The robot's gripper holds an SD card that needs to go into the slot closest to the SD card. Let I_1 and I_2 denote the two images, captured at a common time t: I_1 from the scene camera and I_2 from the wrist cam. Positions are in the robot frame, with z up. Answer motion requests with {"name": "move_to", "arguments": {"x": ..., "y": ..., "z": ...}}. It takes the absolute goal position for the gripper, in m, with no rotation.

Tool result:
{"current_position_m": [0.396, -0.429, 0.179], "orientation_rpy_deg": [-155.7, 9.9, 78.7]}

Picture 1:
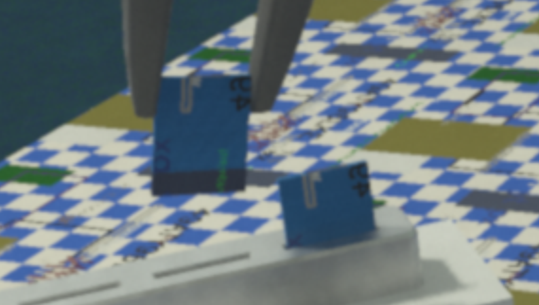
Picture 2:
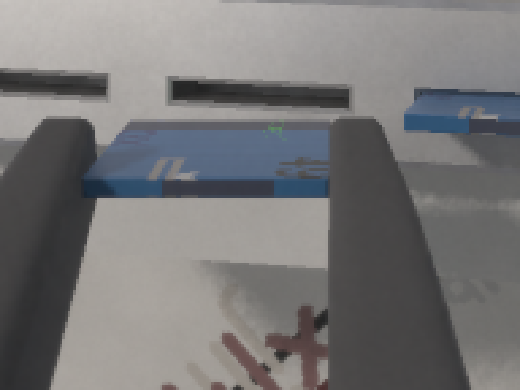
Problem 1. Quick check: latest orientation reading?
[-155.7, 9.9, 78.7]
